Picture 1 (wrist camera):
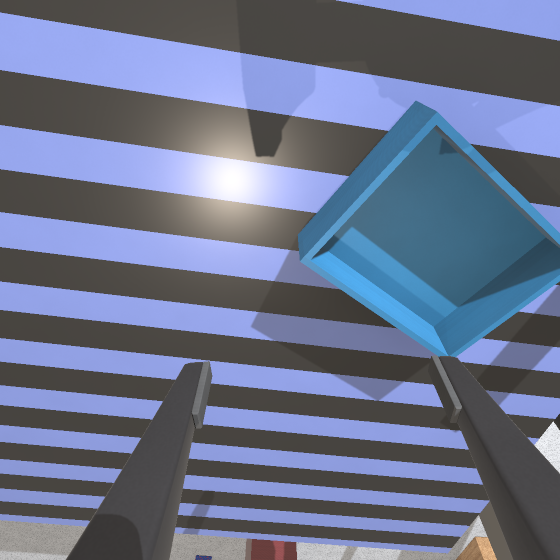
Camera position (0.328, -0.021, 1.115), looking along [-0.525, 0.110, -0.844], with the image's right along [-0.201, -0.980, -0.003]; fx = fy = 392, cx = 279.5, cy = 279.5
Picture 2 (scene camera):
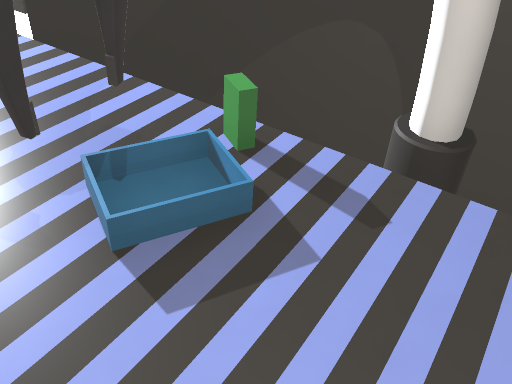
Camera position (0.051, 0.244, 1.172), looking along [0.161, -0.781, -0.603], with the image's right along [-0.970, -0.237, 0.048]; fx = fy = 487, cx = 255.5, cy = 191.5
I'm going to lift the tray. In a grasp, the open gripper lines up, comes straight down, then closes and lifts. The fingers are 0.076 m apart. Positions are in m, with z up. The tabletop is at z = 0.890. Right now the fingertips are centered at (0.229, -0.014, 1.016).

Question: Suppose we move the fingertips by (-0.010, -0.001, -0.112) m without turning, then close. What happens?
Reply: It's held firmly, and lifts cleanly.
